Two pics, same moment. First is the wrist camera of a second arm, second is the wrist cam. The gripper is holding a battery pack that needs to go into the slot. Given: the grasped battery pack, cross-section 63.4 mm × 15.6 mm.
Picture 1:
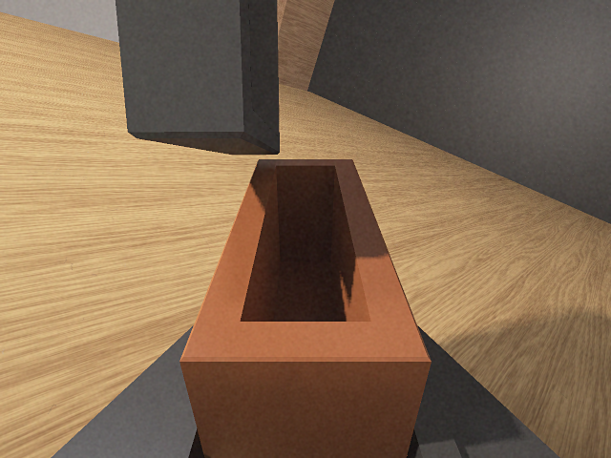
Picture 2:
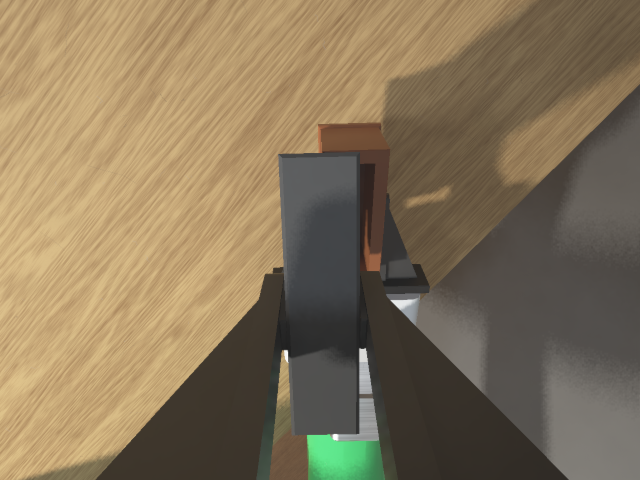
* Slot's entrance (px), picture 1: (305, 213)
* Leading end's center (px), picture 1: (234, 149)
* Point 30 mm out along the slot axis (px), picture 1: (305, 63)
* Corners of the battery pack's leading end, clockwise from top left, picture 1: (136, 138), (239, 138), (277, 154), (232, 154)
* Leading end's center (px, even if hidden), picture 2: (321, 224)
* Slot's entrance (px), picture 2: (353, 226)
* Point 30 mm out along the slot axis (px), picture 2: (359, 261)
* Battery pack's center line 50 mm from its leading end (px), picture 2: (322, 253)
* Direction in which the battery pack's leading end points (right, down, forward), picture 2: [0.00, -0.23, 0.97]
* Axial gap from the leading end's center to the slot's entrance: 12 mm
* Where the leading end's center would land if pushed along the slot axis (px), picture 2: (321, 212)
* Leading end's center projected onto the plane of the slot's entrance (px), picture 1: (239, 198)
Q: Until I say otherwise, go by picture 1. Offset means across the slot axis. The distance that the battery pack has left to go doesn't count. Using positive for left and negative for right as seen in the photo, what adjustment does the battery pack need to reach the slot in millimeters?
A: -15 mm
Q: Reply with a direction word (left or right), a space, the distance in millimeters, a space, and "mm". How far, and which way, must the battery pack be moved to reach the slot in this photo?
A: right 15 mm
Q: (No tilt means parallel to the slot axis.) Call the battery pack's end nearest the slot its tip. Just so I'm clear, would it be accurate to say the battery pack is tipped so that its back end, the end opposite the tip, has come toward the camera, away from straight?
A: No
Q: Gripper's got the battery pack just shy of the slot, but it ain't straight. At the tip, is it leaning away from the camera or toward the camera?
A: Toward
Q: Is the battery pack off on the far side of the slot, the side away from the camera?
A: Yes
